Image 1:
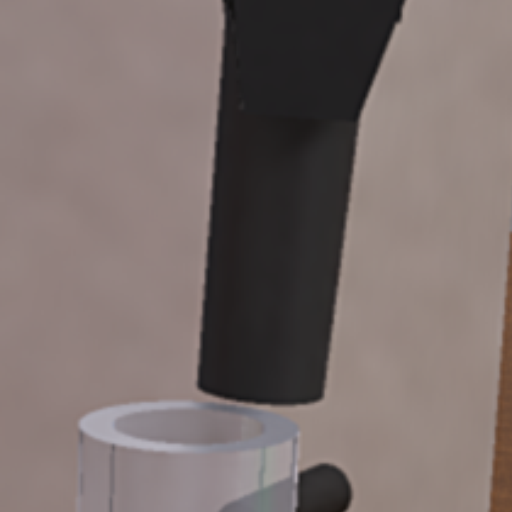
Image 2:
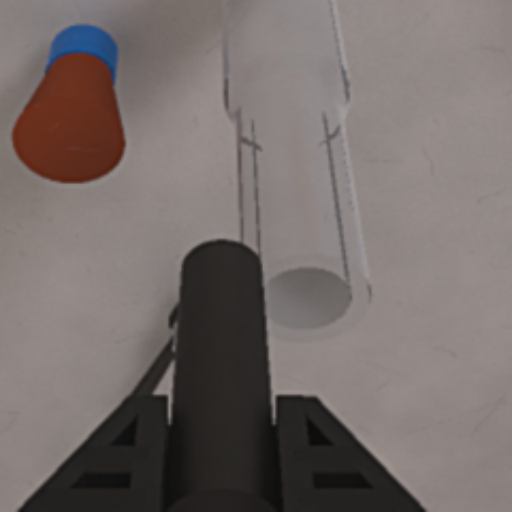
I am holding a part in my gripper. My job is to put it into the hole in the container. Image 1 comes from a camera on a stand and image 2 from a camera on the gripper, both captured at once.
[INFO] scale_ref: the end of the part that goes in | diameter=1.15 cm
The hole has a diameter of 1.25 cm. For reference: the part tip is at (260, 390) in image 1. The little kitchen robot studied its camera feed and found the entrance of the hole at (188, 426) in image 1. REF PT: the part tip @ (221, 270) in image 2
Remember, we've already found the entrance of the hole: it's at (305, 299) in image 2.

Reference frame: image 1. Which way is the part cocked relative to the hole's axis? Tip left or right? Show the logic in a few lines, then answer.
Tip at (260, 390)
20 mm back along its center line: (284, 152)
If it were straight, that would be at (270, 152)
The difference has a component of 13.9 px right
At about 12.14 px/mm, that's 13.9 / 12.14 = 1.1 mm
Its rear end leans asin(1.1 / 20) = 3° that way, so its tip points left
Answer: Left
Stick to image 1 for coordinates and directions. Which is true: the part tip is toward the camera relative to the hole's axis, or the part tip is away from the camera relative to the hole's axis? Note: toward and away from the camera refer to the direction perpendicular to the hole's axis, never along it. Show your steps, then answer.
Image 1: tip at (260, 390), hole at (188, 426)
Image 2: tip at (221, 270), hole at (305, 299)
Let g be the gap along the axis, d the offset away from image 1's camera, and s the offset to the right in image 1
s ≈ 5.8 mm
In image 1 it looks 3.2 mm out along the axis: 0.97 g + 0.23 d = 3.2
In image 2 it looks -10.8 mm across the axis (right is positive): -0.99 d + 0.16 s = -10.8
Solving: g = 0.5 mm, d = 11.8 mm
Answer: Away
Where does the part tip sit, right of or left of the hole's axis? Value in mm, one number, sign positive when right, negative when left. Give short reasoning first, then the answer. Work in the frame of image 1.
Tip at (260, 390), hole at (188, 426)
Gap along the axis ≈ 0.5 mm
Pushed straight in, it lands at (259, 396)
Its miss has a component of 69.6 px right
Scale that way ≈ 12.03 px/mm
Offset = 69.6 / 12.03 = 5.8 mm
Answer: 5.8
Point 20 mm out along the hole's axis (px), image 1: (197, 177)
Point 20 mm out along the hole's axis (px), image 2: (318, 429)
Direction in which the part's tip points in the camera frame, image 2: [0.00, -0.50, 0.87]
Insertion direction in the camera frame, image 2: [-0.01, -0.55, 0.84]
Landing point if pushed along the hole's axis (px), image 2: (221, 267)
